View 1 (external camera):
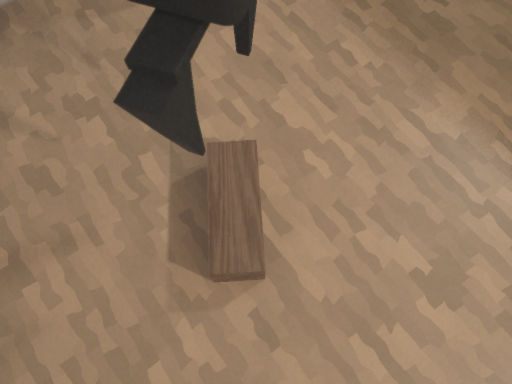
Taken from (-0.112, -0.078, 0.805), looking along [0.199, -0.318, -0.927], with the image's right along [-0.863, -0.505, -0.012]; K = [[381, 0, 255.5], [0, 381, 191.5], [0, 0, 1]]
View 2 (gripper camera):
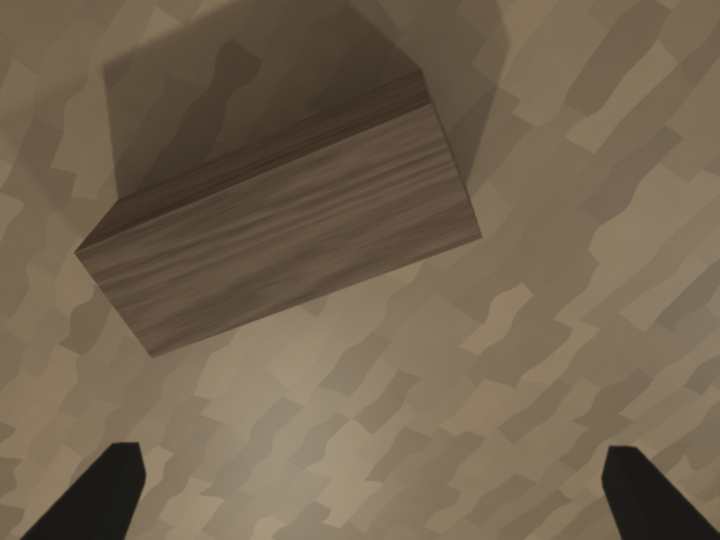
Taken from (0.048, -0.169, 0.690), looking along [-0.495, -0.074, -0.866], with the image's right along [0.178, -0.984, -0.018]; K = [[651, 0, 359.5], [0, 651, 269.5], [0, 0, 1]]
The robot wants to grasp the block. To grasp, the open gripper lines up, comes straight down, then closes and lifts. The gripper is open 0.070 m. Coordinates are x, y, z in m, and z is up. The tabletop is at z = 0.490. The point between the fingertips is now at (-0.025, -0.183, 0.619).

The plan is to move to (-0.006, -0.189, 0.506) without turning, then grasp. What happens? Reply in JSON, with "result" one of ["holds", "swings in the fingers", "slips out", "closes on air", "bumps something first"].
{"result": "slips out"}

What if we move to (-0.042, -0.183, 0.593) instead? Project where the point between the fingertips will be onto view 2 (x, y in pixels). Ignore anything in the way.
(356, 421)

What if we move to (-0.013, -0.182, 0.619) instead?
(380, 396)

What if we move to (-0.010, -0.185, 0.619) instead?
(410, 383)

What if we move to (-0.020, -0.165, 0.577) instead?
(288, 274)
